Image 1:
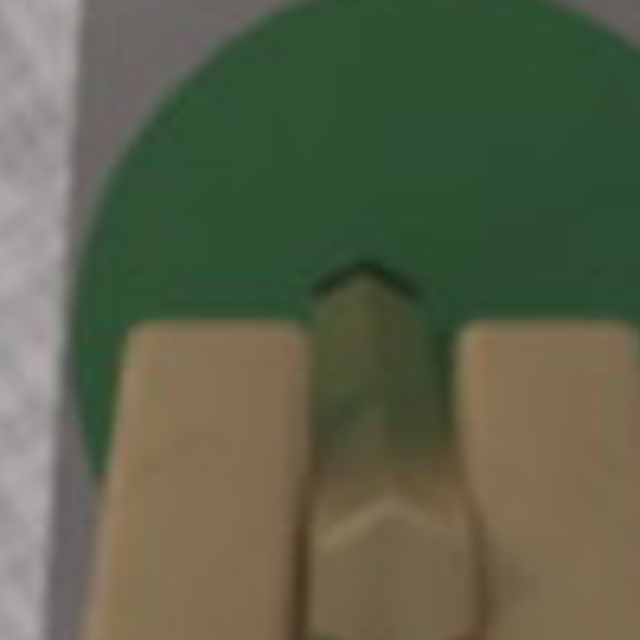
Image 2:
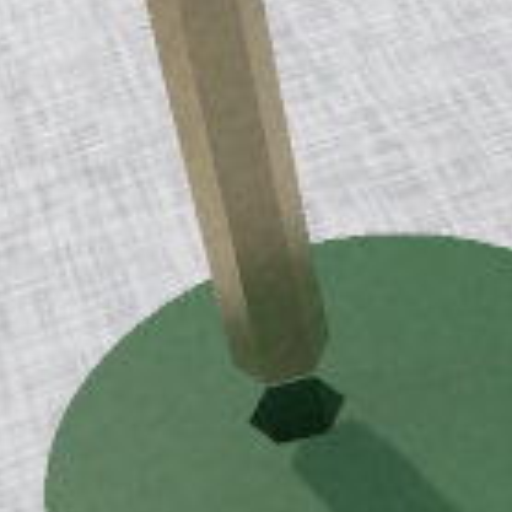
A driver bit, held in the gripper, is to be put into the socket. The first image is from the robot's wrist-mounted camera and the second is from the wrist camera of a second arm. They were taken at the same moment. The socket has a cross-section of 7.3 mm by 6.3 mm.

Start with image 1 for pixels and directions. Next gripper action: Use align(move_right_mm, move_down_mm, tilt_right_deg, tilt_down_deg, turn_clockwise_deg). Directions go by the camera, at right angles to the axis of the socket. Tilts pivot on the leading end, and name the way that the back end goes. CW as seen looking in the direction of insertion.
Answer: align(0.1, 0.0, -1, 0, 3)
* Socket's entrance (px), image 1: (365, 318)
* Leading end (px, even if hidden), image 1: (364, 330)
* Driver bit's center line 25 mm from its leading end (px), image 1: (372, 404)
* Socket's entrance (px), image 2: (297, 409)
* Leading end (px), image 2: (282, 355)
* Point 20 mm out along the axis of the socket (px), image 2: (241, 188)
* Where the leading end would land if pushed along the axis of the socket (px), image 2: (296, 409)
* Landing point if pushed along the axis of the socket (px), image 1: (364, 318)
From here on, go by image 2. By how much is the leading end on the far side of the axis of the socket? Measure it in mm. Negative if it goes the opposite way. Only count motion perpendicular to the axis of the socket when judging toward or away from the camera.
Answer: 0.1
